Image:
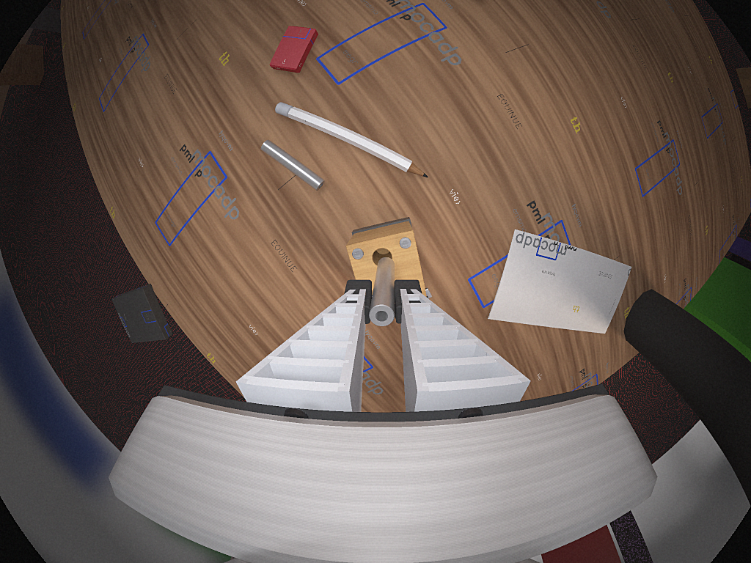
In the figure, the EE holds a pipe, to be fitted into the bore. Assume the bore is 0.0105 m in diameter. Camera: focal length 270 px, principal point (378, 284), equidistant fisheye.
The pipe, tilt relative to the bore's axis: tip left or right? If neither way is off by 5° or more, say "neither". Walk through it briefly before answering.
Tip at (386, 265)
50 mm back along its center line: (381, 313)
If it were straight, that would be at (384, 308)
The difference has a component of 1.7 px left
At about 2.85 px/mm, that's 1.7 / 2.85 = 0.6 mm
Its rear end leans asin(0.6 / 50) = 1° that way, so its tip points right
So: neither

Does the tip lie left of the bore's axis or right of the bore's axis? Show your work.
Tip at (386, 265), bore at (382, 257)
Gap along the axis ≈ 5.1 mm
Pushed straight in, it lands at (386, 262)
Its miss has a component of 4.4 px right
Scale that way ≈ 1.86 px/mm
Offset = 4.4 / 1.86 = 2.4 mm
So: Right

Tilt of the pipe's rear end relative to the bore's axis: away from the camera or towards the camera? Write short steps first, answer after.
If it were straight, the pipe would be seen about 17° from end-on
It's seen about 20° from end-on
Its rear end leans 20 - 17 = 3° away from the camera, so its tip points towards the camera
So: Away

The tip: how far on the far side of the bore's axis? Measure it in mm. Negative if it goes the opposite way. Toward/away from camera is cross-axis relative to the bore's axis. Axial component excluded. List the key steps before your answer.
Tip at (386, 265), bore at (382, 257)
Gap along the axis ≈ 5.1 mm
Pushed straight in, it lands at (386, 262)
Its miss has a component of 4.2 px away from the camera
Scale that way ≈ 1.78 px/mm
Offset = 4.2 / 1.78 = 2.4 mm
So: 2.4

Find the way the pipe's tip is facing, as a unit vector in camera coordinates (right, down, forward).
[0.06, -0.41, 0.91]

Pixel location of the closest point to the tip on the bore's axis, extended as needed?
(381, 260)
